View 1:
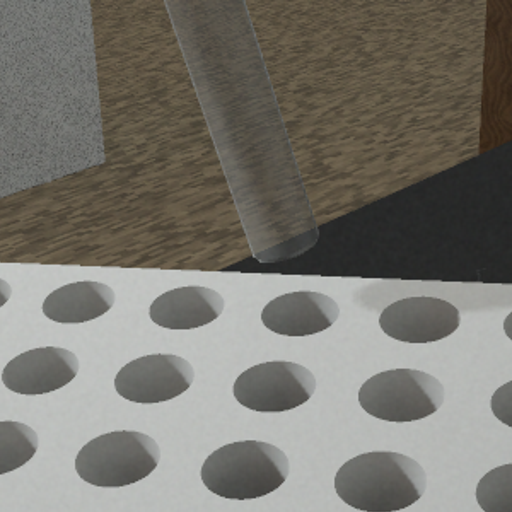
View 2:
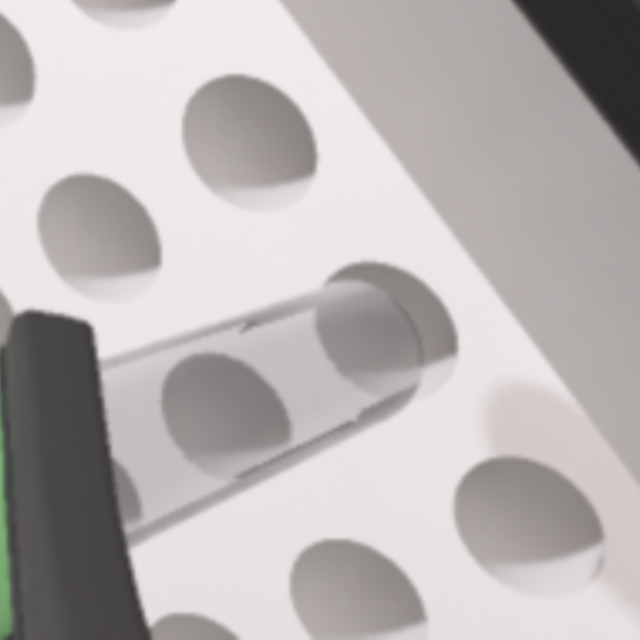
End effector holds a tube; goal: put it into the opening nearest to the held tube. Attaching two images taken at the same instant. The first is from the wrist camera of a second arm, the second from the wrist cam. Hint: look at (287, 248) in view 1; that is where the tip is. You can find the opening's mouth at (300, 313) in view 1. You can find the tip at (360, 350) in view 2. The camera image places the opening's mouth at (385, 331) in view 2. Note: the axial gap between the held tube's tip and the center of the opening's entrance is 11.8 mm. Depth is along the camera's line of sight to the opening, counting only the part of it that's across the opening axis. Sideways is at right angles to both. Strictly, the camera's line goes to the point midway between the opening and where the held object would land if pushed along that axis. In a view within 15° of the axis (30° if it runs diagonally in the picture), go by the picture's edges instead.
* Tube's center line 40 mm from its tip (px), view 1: (217, 39)
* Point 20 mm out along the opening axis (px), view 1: (293, 221)
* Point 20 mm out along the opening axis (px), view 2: (317, 431)
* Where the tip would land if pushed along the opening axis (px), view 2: (398, 294)
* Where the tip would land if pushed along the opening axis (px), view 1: (291, 301)

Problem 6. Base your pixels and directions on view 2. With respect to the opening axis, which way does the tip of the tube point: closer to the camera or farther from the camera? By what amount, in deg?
Farther, 14°

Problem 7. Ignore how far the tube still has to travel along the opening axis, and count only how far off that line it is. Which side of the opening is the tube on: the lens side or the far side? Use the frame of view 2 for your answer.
the lens side

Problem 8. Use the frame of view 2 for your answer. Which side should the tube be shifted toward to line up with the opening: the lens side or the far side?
the far side

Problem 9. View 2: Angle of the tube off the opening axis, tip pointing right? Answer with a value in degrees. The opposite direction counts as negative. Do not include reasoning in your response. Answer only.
12

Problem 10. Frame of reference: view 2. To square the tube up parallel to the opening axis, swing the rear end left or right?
Right
